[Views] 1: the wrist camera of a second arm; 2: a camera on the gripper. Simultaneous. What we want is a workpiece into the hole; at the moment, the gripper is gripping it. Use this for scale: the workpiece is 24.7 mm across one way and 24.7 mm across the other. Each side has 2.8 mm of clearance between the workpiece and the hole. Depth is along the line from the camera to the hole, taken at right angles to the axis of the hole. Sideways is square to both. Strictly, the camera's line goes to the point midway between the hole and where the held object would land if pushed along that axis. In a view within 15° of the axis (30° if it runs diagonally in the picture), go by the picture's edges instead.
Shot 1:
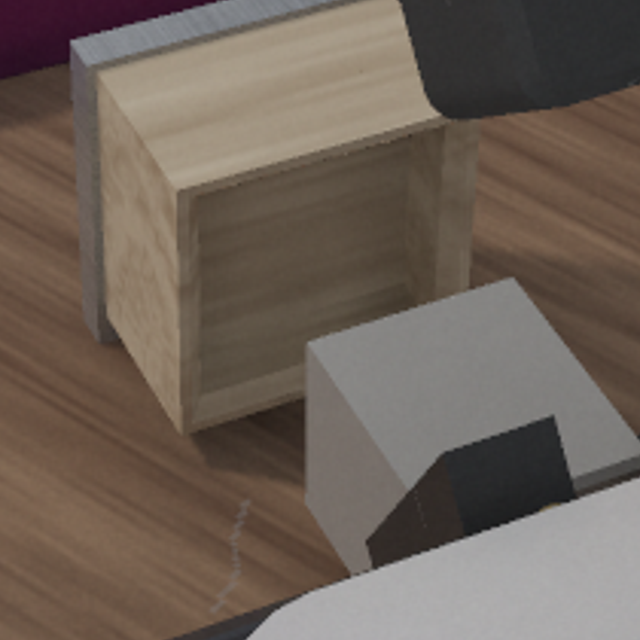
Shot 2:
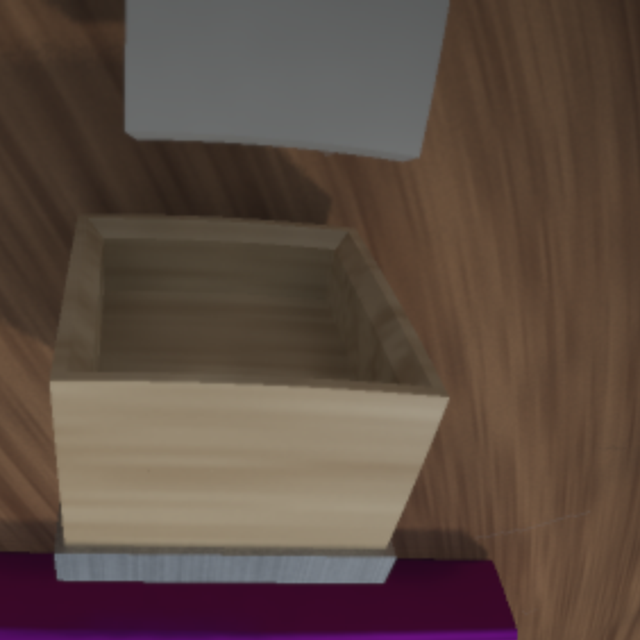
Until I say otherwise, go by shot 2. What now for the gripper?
It's lined up and straight, so slide it straight in.
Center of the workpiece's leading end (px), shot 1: (403, 386)
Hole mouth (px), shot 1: (328, 273)
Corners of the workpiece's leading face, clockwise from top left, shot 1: (311, 340), (500, 280), (490, 429), (309, 489)
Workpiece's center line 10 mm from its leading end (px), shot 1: (445, 445)
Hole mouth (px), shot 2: (237, 283)
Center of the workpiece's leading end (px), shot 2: (253, 112)
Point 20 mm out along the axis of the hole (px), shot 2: (255, 109)
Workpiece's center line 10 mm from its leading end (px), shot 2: (262, 15)
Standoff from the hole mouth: 19 mm
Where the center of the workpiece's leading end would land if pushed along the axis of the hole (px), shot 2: (236, 279)
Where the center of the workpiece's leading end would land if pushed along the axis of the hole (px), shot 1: (328, 279)
